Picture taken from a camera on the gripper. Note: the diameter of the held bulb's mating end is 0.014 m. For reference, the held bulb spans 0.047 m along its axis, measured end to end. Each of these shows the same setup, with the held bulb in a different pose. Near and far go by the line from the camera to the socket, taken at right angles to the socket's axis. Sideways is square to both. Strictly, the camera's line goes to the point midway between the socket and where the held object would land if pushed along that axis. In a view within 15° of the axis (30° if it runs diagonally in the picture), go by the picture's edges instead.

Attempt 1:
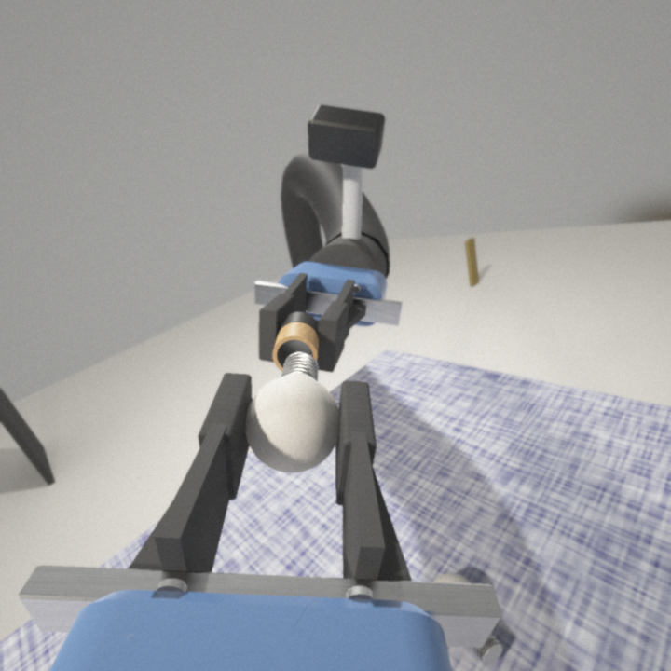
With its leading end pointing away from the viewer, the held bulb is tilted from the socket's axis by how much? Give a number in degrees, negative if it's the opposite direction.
-7
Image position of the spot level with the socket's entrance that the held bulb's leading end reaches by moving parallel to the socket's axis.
(302, 356)
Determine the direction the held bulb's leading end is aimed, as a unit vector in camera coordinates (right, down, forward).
[0.00, -0.50, 0.87]
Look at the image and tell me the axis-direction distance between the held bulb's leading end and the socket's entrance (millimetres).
9.1

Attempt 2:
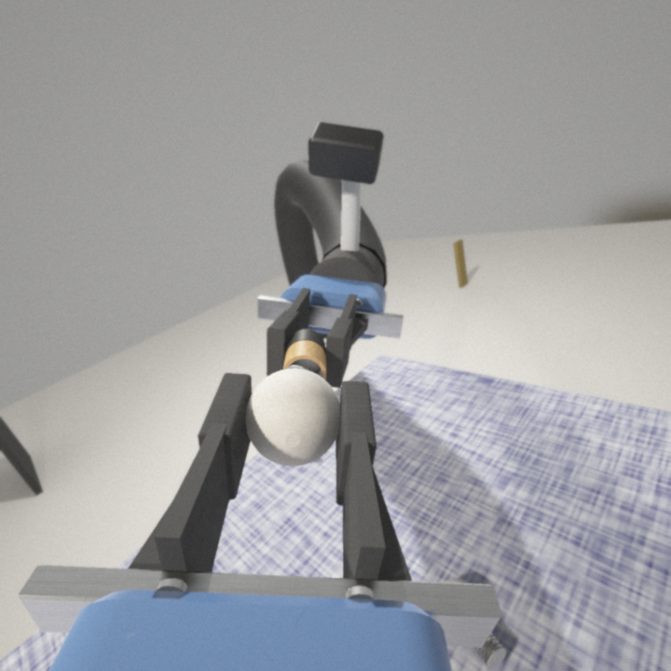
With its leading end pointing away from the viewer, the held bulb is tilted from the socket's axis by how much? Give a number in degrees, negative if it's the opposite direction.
10
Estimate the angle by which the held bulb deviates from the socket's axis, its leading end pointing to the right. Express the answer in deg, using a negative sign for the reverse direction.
-1
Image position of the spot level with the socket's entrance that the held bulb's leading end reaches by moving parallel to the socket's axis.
(297, 370)
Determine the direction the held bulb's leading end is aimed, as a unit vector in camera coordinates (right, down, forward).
[-0.08, -0.24, 0.97]
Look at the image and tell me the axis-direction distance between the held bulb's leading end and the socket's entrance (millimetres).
9.2

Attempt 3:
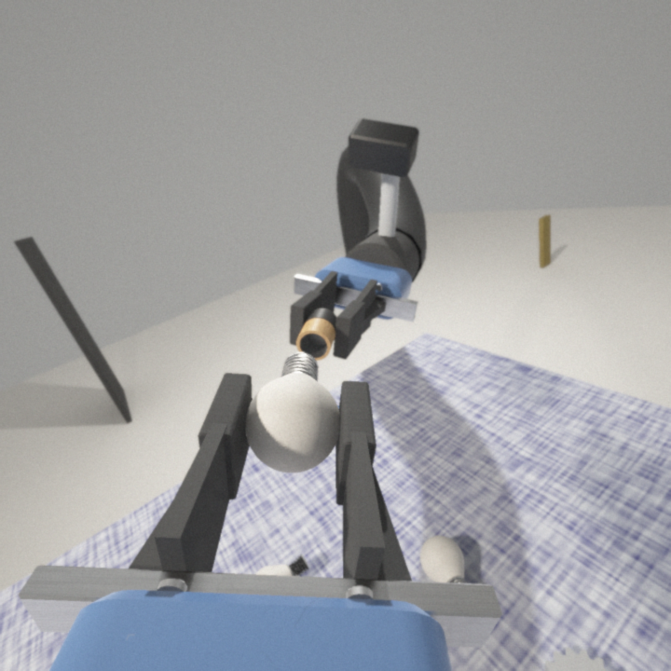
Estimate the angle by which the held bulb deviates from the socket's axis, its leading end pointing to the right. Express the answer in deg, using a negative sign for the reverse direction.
-9
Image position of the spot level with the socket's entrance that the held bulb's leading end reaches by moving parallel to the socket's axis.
(323, 316)
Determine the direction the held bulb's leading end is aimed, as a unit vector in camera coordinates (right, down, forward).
[0.00, -0.50, 0.87]
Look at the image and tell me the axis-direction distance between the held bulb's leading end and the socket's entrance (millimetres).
47.6
